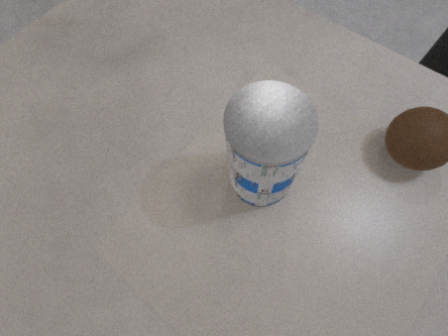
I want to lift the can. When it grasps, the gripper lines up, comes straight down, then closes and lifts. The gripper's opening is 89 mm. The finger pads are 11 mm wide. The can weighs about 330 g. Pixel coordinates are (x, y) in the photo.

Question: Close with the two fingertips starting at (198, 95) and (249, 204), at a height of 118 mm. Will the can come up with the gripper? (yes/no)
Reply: no
